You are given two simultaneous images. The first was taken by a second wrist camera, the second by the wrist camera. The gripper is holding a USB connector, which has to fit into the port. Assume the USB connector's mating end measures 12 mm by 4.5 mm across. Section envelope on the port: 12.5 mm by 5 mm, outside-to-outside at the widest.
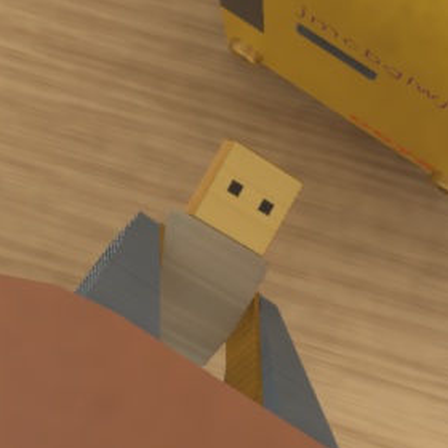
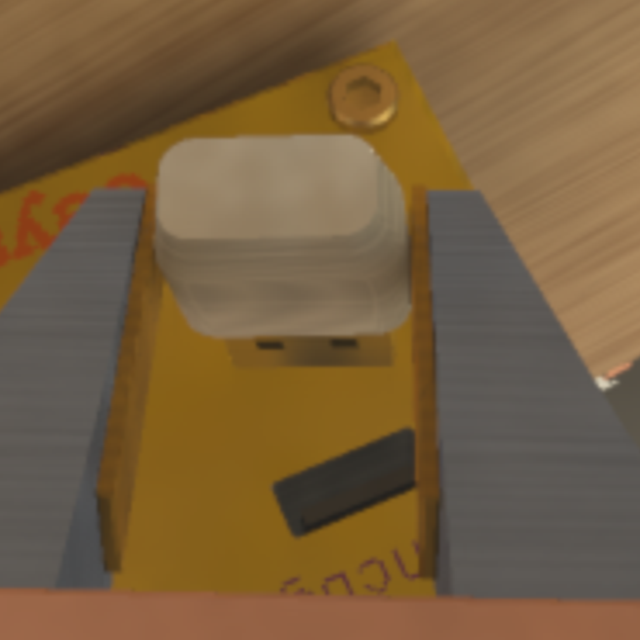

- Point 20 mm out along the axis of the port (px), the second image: [347, 392]
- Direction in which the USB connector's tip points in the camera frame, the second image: [0.14, 0.40, 0.91]
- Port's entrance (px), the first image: [335, 52]

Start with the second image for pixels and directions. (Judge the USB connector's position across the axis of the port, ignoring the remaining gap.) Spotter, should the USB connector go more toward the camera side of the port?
Yes

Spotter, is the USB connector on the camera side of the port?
No

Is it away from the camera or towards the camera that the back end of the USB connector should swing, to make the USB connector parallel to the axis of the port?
Away
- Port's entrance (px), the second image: [353, 481]
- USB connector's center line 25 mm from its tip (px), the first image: [176, 316]
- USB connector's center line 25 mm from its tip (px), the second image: [274, 213]
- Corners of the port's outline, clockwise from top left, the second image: [269, 484], [411, 424], [438, 479], [293, 540]
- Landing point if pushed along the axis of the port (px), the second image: [323, 416]
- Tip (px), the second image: [315, 338]
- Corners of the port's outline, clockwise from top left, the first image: [296, 21], [378, 74], [373, 81], [295, 31]

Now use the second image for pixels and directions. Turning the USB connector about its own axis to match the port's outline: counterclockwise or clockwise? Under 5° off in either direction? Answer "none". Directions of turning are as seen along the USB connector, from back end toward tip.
Counterclockwise
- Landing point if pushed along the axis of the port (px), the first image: [332, 62]
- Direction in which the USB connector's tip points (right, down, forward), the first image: [0.50, -0.87, 0.01]
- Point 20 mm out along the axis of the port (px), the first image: [249, 178]
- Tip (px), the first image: [265, 160]

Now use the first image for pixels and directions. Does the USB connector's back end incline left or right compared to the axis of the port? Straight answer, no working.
Right

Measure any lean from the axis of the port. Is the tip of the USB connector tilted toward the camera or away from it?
away

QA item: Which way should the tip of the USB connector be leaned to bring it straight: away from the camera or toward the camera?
The tip should be leaned 3° toward the camera.
